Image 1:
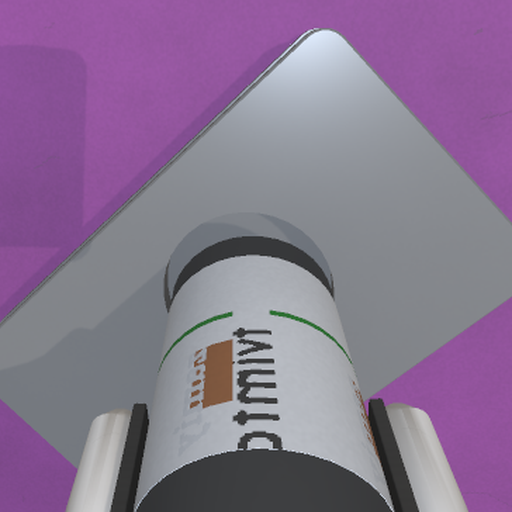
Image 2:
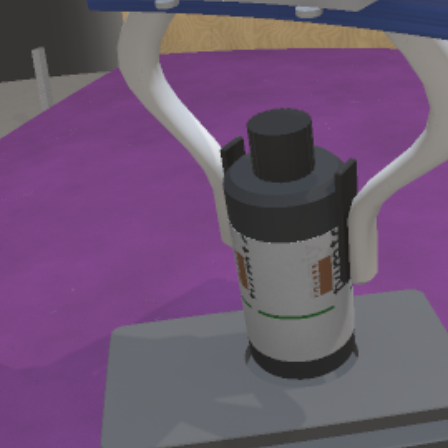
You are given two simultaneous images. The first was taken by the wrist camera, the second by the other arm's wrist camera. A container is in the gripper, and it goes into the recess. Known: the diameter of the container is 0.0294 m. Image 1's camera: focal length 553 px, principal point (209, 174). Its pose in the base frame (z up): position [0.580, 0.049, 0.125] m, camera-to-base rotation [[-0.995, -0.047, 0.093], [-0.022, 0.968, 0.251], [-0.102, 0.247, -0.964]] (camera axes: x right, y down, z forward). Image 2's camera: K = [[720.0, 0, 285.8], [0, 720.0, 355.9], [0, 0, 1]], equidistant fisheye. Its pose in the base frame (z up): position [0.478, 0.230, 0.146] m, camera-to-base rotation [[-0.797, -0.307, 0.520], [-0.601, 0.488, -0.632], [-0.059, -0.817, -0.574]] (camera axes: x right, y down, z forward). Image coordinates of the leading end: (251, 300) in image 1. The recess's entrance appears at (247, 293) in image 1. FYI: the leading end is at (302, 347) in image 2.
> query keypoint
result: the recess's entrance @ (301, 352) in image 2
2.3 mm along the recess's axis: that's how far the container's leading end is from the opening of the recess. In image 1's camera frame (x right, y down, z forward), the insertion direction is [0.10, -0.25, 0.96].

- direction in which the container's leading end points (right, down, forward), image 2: [0.09, 0.72, 0.69]
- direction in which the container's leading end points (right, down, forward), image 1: [0.04, -0.38, 0.92]
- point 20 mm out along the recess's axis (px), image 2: (297, 291)

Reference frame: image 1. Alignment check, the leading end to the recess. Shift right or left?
left
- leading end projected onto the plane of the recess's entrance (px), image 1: (251, 294)

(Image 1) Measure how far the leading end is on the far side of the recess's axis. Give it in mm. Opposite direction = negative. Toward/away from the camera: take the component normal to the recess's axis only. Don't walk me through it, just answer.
+0.2

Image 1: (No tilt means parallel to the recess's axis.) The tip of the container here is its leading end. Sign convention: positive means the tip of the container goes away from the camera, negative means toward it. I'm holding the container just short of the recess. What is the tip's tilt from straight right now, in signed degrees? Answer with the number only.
-8

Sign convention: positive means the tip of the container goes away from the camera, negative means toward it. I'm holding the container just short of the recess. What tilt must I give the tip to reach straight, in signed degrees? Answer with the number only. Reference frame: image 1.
8
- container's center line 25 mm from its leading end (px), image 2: (295, 277)
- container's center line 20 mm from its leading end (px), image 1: (255, 377)

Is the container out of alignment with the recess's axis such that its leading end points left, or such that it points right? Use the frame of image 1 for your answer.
left

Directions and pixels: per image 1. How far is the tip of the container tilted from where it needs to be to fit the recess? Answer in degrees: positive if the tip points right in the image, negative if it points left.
-4°
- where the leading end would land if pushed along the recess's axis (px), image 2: (303, 353)

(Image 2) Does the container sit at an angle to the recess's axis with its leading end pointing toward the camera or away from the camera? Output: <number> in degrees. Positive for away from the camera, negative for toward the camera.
+8
